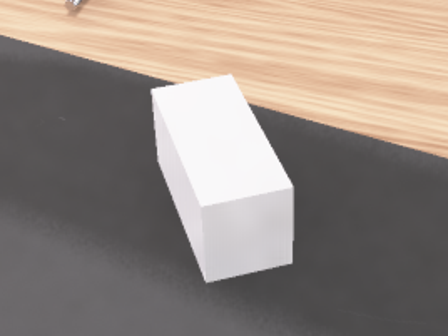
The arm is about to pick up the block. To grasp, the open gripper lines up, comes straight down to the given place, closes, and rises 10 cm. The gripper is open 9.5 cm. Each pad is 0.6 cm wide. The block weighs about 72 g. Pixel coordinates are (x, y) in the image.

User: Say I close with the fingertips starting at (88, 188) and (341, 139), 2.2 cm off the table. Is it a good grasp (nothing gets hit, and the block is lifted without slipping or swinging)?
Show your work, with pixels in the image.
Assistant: Way in: clear.
The fingers overlap it by 1.3 cm from their tips.
Width at the pads: 3.1 cm
Once gripped, the pads press on it head-on.
Weight: about 72 g
Center of mass: (219, 172), 0.2 cm horizontally from the middle of where it's gripped
The pads can hold that.
Answer: Yes
